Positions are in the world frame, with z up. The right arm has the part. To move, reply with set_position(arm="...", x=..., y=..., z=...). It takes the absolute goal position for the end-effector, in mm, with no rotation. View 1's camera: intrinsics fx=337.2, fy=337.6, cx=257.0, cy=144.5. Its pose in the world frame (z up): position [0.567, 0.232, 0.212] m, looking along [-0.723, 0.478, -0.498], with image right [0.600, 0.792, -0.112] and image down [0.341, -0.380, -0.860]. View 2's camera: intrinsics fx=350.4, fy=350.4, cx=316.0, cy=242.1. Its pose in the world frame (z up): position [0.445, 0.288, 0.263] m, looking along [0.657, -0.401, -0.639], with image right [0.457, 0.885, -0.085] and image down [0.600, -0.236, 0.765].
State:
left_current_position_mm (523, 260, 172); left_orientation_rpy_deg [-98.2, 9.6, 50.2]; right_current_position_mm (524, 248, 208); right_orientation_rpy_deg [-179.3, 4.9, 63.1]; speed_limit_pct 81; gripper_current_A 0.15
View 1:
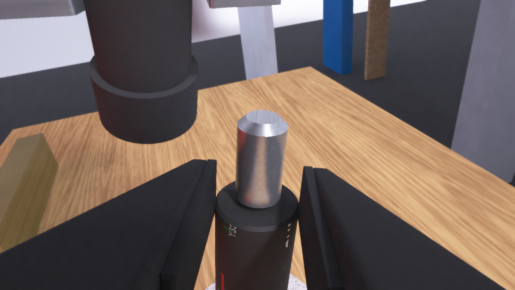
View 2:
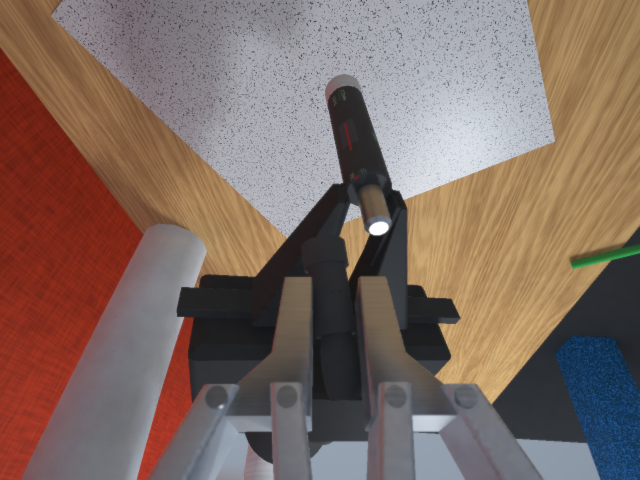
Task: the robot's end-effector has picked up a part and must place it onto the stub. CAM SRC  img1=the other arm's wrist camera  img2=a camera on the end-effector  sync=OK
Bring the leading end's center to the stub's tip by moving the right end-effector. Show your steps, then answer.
Now at (524, 248, 208)
Move by (5, 17, -5)
x: 524 + 5 = 529
y: 248 + 17 = 265
z: 208 - 5 = 203
=> set_position(arm="right", x=529, y=265, z=203)
